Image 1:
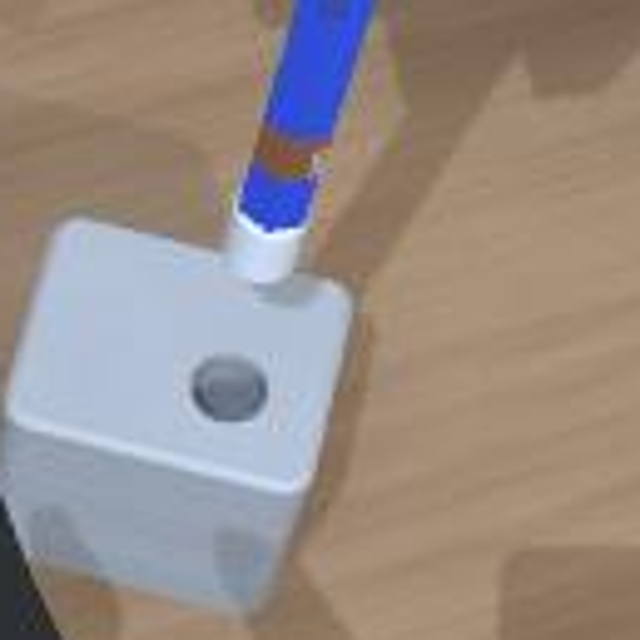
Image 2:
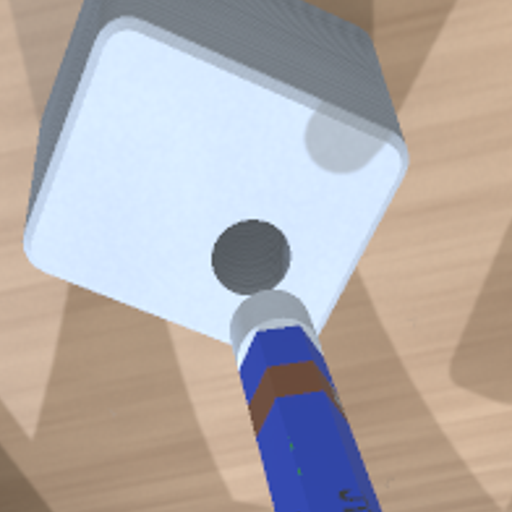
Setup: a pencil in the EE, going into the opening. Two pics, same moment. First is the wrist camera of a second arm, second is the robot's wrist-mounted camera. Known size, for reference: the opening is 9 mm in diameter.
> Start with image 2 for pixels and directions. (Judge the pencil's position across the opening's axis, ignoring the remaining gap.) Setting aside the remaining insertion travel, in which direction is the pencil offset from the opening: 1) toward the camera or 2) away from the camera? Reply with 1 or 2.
1

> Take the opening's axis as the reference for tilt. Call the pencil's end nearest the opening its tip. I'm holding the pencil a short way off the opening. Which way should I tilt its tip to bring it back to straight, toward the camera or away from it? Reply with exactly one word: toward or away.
toward

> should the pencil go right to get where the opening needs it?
no

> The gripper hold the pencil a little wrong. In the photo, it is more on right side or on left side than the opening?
Right side

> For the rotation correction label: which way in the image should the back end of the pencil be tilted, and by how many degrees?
Left, 4°
